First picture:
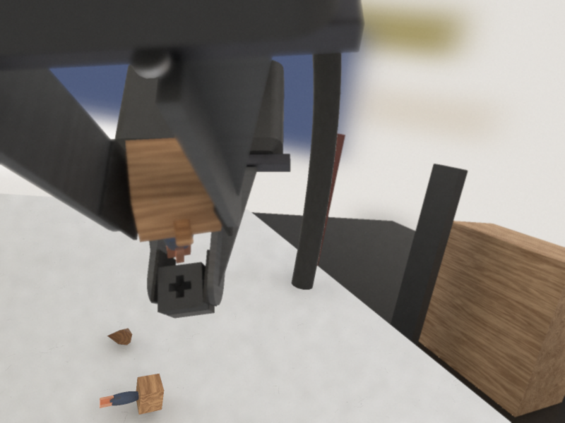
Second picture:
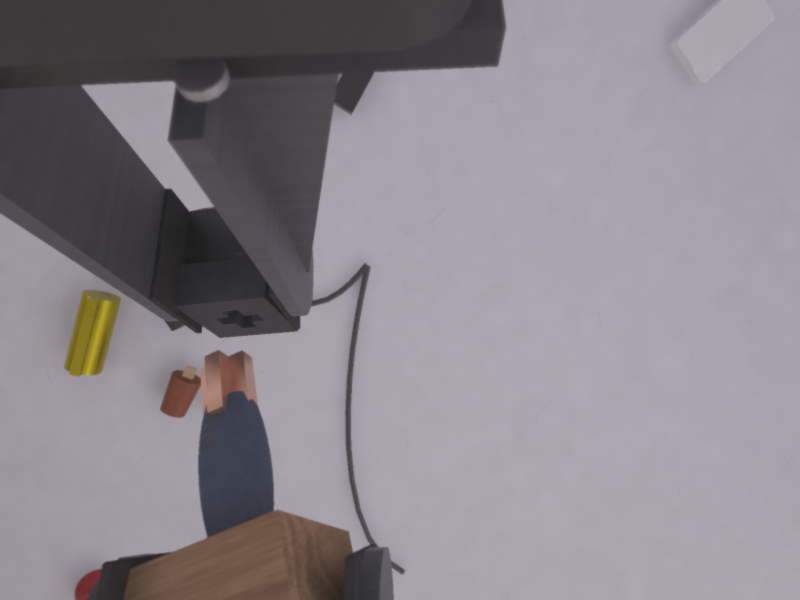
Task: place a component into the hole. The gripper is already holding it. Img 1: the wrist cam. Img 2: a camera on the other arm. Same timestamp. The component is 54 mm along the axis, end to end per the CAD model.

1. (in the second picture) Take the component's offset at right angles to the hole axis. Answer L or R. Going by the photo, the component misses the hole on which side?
L

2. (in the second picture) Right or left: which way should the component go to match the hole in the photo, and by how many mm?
Right, 2 mm

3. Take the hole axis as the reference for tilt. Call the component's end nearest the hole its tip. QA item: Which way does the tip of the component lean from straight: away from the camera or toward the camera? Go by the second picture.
The tip leans 16° away from the camera.

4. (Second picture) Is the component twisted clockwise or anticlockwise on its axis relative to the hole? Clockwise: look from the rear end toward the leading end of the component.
anticlockwise

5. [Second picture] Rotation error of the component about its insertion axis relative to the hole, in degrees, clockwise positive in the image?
-9

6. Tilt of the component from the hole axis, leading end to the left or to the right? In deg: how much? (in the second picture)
10° left

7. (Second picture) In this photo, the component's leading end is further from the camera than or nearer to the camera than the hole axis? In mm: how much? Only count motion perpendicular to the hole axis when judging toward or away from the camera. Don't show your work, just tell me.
11 mm nearer

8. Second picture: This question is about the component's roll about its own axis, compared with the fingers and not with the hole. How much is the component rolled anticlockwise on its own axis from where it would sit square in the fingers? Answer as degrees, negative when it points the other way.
16
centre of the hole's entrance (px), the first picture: (180, 286)
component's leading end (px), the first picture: (178, 253)
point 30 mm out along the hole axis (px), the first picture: (153, 269)
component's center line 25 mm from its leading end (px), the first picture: (177, 220)
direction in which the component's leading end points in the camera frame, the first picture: [-0.21, 0.55, 0.81]
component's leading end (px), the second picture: (226, 362)
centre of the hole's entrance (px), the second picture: (240, 319)
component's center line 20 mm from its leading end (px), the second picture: (235, 466)
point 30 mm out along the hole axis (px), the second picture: (223, 466)
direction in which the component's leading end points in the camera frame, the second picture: [-0.27, -0.77, 0.58]
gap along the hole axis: 13 mm
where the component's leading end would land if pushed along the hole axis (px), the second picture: (233, 298)
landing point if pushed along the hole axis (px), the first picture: (188, 261)
